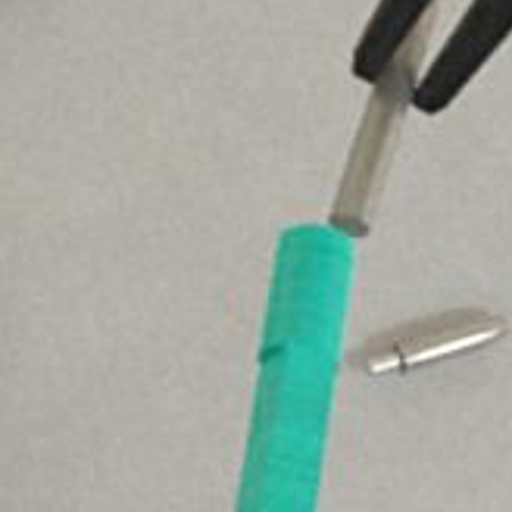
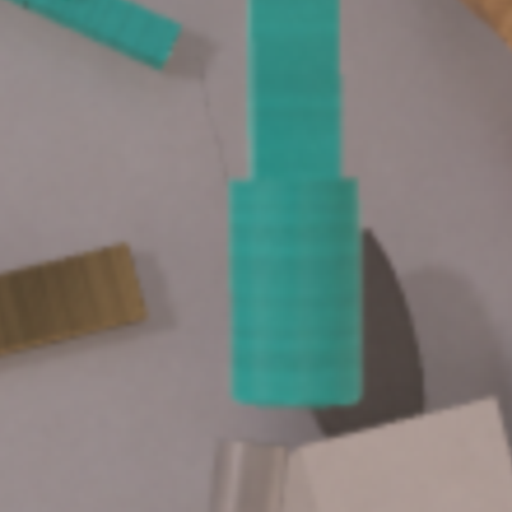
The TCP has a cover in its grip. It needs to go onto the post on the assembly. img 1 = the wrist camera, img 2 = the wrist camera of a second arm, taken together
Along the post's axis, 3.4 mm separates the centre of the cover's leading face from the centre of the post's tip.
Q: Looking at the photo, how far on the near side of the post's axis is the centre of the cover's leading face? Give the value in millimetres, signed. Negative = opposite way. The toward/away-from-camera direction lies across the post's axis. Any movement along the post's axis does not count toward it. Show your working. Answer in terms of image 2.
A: Image 2: leading end at [295, 400], post at [253, 442]
Image 1: leading end at [316, 243], post at [348, 226]
Let g be the gap along the axis, d the offset away from image 2's camera, and s the offset to the right in image 2
s ≈ 2.7 mm
In image 2 it looks 3.4 mm out along the axis: 1.0 g + 0.04 d = 3.4
In image 1 it looks 3.2 mm out along the axis: 0.88 g + 0.45 d - 0.16 s = 3.2
Solving: g = 3.3 mm, d = 1.5 mm
=> -1.5
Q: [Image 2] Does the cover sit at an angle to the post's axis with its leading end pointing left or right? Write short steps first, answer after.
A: Leading end at [295, 400]
20 mm back along its center line: [293, 128]
If it were straight, that would be at [325, 131]
The difference has a component of 32.9 px left
At about 13.56 px/mm, that's 32.9 / 13.56 = 2.4 mm
Its tail end leans asin(2.4 / 20) = 7° that way, so its leading end points right
=> Right
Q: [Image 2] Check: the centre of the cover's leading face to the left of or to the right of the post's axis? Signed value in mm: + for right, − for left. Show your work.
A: Leading end at [295, 400], post at [253, 442]
Gap along the axis ≈ 3.4 mm
Pushed straight on, it lands at [290, 445]
Its miss has a component of 36.9 px right
Scale that way ≈ 13.62 px/mm
Offset = 36.9 / 13.62 = 2.7 mm
=> 2.7
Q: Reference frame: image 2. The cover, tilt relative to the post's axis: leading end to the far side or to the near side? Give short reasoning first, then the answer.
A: If it were straight, the cover would be seen about 89° from end-on
It's seen about 83° from end-on
Its tail end leans 89 - 83 = 6° to the near side, so its leading end points to the far side
=> Far side
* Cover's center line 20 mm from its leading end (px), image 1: [293, 392]
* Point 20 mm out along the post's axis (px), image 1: [301, 370]
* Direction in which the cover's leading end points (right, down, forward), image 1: [0.17, -0.88, 0.43]
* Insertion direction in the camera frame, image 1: [0.32, -0.87, 0.37]
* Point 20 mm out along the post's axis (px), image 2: [284, 170]
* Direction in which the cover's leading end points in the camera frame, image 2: [0.01, 1.00, 0.06]
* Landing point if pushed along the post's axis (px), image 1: [324, 220]
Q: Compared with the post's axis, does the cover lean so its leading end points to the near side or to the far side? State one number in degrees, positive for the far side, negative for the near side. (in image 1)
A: 3
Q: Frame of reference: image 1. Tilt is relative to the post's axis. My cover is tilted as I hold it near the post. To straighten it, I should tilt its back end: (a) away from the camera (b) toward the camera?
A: a
